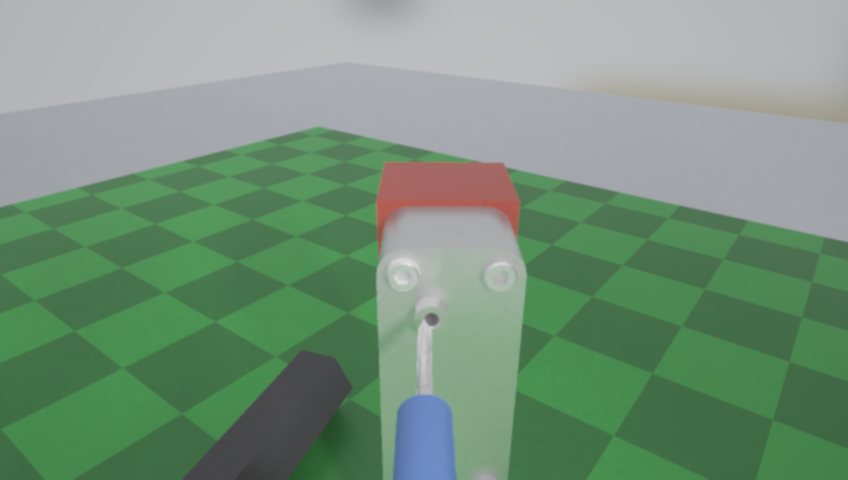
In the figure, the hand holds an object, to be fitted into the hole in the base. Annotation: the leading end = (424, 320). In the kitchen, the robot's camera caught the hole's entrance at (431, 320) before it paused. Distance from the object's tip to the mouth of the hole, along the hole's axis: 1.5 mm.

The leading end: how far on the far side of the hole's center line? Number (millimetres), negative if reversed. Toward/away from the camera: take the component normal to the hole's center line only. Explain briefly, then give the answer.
Leading end at (424, 320), hole at (431, 320)
Gap along the axis ≈ 1.5 mm
Pushed straight in, it lands at (424, 316)
Its miss has a component of 4.5 px toward the camera
Scale that way ≈ 4.17 px/mm
Offset = 4.5 / 4.17 = 1.1 mm
Final answer: -1.1
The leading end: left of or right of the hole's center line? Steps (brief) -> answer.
Leading end at (424, 320), hole at (431, 320)
Gap along the axis ≈ 1.5 mm
Pushed straight in, it lands at (424, 316)
Its miss has a component of 6.7 px left
Scale that way ≈ 4.93 px/mm
Offset = 6.7 / 4.93 = 1.4 mm
Final answer: left
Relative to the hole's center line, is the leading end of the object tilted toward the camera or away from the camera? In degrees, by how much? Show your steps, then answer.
If it were straight, the object would be seen about 33° from end-on
It's seen about 33° from end-on
Its rear end leans 33 - 33 = 0°
Final answer: 0 degrees
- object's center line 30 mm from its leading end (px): (424, 429)
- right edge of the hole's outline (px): (439, 320)
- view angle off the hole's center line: 33 degrees
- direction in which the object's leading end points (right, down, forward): [0.00, -0.42, 0.91]
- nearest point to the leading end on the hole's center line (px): (431, 324)
